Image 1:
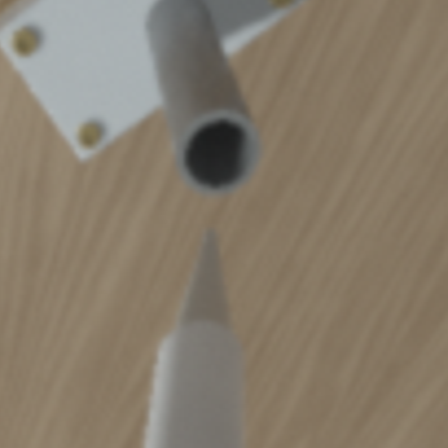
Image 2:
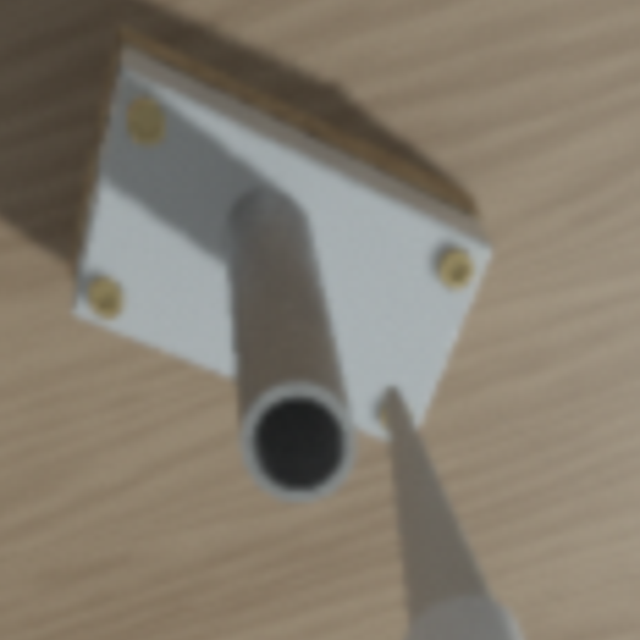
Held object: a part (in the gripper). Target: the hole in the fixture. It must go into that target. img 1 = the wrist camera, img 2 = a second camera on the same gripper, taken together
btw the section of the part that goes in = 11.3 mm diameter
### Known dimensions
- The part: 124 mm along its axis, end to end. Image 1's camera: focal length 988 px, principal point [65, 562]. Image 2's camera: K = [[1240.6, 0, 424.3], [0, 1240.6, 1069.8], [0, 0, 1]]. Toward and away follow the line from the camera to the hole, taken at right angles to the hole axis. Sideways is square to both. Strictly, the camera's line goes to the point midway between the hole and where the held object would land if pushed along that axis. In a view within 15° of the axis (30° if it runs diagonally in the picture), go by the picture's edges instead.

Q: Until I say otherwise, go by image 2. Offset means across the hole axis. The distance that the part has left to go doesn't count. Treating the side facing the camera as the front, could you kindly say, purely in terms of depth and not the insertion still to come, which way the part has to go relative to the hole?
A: Toward the back
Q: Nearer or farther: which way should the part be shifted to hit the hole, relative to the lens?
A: Farther
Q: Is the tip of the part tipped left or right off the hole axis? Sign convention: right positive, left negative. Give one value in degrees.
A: -1
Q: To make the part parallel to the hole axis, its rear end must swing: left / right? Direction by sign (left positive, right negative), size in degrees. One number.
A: 1
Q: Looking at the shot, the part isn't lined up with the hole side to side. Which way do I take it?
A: Left
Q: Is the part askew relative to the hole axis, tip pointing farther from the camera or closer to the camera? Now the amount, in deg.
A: 9 deg closer
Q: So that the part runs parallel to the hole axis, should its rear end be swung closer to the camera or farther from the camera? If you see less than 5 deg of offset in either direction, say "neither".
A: closer
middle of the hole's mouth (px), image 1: [218, 154]
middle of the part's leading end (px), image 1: [210, 233]
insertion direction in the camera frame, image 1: [-0.01, -0.69, 0.73]
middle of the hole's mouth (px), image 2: [299, 445]
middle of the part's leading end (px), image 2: [391, 393]
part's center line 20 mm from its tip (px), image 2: [416, 483]
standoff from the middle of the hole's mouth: 2 mm
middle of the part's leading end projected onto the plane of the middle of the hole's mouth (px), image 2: [389, 386]
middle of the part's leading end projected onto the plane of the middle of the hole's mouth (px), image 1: [209, 228]
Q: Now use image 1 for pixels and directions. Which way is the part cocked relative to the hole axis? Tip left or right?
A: right
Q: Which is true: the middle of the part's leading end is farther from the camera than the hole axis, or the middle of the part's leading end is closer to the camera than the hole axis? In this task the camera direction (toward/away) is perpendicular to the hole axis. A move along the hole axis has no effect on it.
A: farther
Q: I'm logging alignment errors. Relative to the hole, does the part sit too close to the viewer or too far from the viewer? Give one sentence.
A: It sits too far from the viewer.
